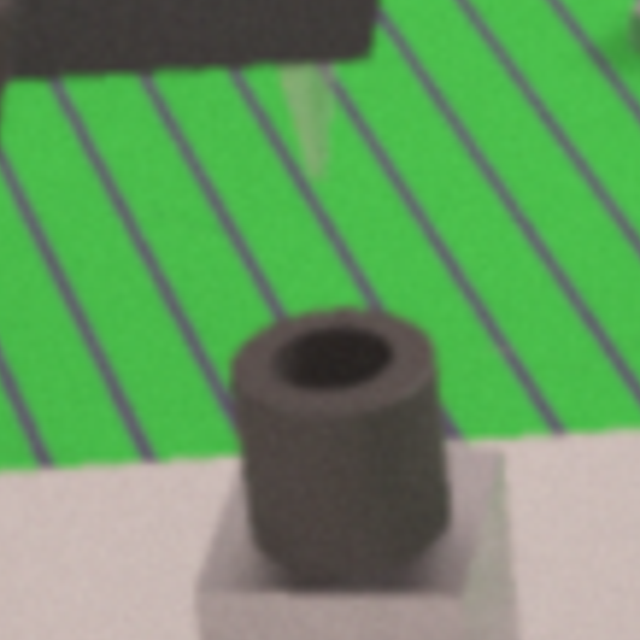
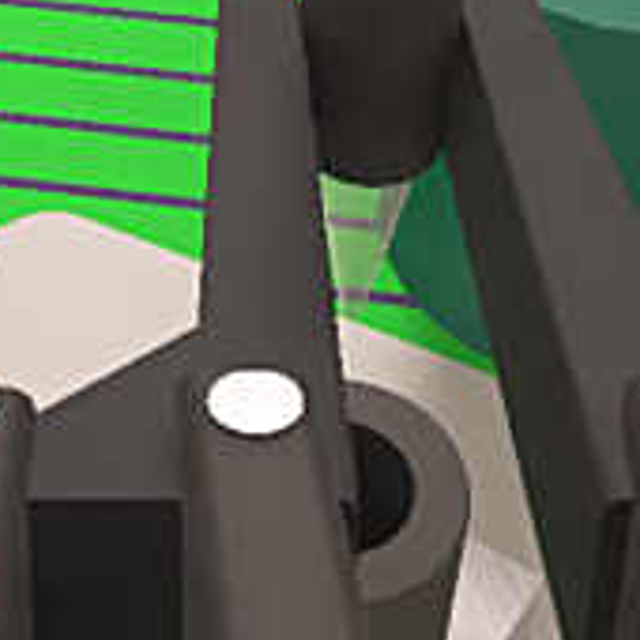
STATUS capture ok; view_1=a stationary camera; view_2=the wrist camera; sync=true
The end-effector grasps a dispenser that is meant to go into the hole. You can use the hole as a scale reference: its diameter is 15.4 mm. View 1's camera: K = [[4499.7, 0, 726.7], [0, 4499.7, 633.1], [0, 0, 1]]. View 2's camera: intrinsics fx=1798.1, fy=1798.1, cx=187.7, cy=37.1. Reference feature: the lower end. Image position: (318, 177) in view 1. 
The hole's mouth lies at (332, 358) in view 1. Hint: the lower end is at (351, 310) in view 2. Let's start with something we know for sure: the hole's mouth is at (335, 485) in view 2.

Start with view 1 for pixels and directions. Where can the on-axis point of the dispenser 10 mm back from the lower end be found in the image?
(310, 103)

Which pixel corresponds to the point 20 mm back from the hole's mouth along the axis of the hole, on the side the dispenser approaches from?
(315, 217)

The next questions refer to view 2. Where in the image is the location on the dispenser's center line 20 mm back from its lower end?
(366, 150)

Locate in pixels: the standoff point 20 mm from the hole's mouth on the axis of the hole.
(347, 356)

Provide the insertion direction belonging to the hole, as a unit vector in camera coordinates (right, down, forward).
[0.00, 0.74, 0.68]

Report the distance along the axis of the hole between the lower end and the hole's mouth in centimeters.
2.53 cm

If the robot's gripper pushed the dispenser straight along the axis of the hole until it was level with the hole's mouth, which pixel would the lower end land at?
(336, 476)

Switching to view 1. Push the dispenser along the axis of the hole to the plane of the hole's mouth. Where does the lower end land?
(339, 356)

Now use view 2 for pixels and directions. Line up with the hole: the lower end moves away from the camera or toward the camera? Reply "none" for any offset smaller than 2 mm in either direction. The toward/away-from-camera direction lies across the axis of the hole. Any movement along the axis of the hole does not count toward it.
none
